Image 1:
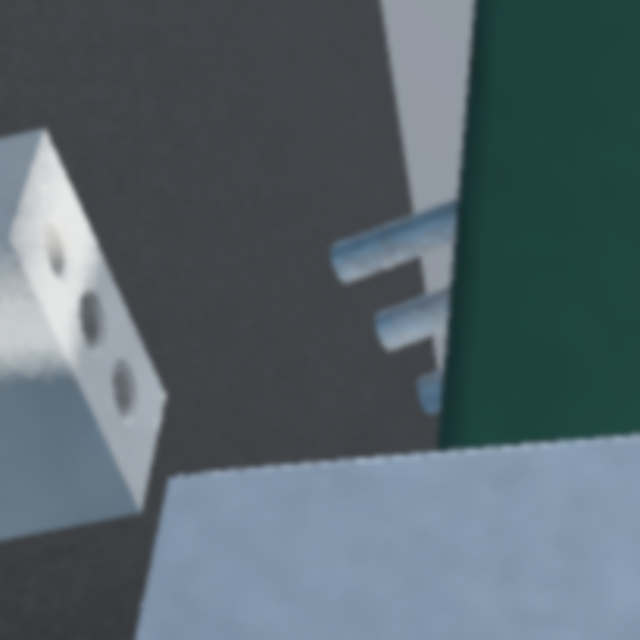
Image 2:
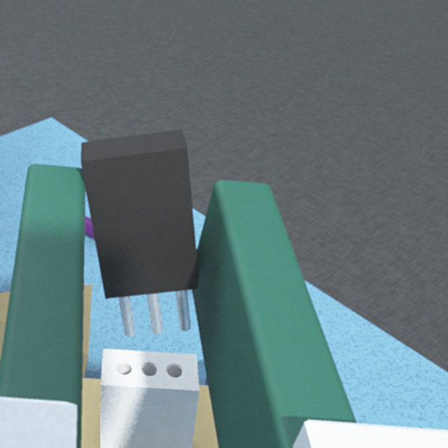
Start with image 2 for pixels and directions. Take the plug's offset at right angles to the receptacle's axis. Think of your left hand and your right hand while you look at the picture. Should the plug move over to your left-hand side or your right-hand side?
It should move over to the left-hand side.
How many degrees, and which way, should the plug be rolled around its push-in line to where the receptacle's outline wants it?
4° clockwise.
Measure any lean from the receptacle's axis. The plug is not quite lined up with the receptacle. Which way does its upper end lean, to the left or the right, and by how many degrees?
To the left, 9°
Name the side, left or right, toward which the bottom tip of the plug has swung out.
right
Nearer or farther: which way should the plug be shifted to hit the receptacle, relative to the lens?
Farther
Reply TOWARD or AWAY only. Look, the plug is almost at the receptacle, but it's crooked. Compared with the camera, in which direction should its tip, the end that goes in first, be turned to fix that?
AWAY
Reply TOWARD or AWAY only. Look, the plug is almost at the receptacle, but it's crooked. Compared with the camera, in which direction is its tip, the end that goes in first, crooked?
TOWARD
